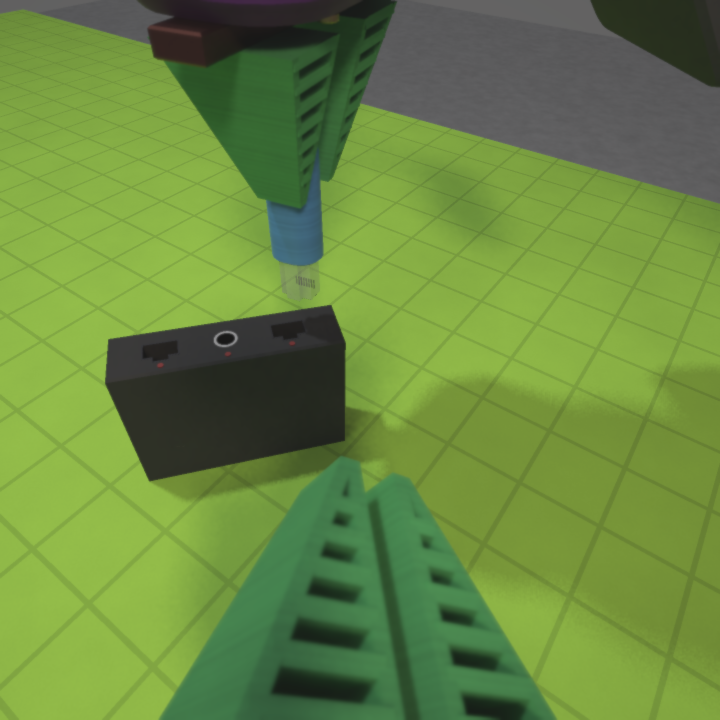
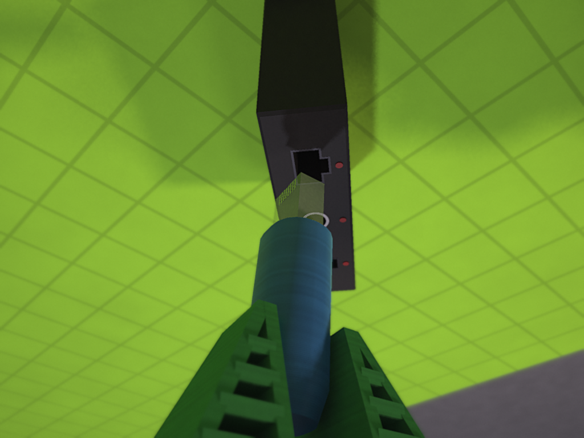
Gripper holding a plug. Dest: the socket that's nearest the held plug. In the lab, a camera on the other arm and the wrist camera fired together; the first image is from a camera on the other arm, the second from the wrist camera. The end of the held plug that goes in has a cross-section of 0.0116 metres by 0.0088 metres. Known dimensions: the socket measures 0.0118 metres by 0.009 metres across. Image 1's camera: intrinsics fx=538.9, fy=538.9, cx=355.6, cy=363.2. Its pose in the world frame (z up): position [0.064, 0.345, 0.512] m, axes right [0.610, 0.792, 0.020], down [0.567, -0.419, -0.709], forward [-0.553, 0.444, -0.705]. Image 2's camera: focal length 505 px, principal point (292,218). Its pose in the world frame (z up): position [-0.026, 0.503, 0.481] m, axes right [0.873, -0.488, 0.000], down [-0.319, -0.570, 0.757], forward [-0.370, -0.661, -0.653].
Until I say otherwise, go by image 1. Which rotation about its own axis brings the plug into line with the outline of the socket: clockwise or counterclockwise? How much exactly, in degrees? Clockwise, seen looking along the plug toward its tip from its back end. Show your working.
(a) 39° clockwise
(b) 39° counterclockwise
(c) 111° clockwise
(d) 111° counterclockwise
Across its tip, its midline runs from (287,288) to (315,295)
Matched to the socket, that would run from (285,294) to (317,289)
So it's rolled about 39° clockwise
Answer: b
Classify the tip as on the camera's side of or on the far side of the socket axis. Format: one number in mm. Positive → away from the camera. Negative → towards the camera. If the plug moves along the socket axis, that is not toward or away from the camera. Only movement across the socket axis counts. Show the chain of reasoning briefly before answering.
Image 1: tip at (301,292), socket at (288,328)
Image 2: tip at (299,190), socket at (307,167)
Let g be the gap along the axis, d the offset away from image 1's camera, and s the offset to the right in image 1
s ≈ 5.8 mm
In image 1 it looks 12.6 mm out along the axis: 0.76 g + 0.65 d - 0.01 s = 12.6
In image 2 it looks -2.2 mm across the axis (right is positive): -1.0 d + 0.06 s = -2.2
Solving: g = 14.5 mm, d = 2.5 mm
Answer: 2.5
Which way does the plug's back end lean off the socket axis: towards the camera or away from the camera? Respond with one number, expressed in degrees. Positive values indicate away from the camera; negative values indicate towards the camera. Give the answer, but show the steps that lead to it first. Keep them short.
Tip at (301,292)
30 mm back along its center line: (294,212)
If it were straight, that would be at (296,215)
The difference has a component of 3.3 px away from the camera
At about 1.61 px/mm, that's 3.3 / 1.61 = 2.0 mm
Its back end leans asin(2.0 / 30) = 4° that way, so its tip points towards the camera
Answer: 4
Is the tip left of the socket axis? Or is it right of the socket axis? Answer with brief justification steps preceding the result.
Tip at (301,292), socket at (288,328)
Gap along the axis ≈ 14.5 mm
Pushed straight in, it lands at (303,323)
Its miss has a component of 15.6 px right
Scale that way ≈ 2.71 px/mm
Offset = 15.6 / 2.71 = 5.8 mm
Answer: Right
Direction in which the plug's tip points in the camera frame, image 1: [0.00, 0.75, 0.66]
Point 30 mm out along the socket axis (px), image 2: (310,256)
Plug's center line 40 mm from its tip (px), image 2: (287,342)
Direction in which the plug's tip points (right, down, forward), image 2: [0.07, -0.76, 0.64]
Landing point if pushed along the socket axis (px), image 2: (299,150)
